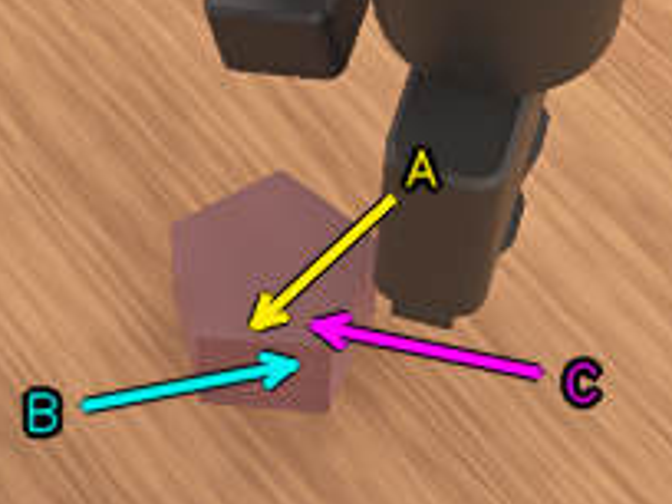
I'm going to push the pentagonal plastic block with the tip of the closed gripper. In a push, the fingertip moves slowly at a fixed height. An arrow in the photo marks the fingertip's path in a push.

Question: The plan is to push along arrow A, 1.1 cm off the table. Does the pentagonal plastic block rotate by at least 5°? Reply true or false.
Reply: false
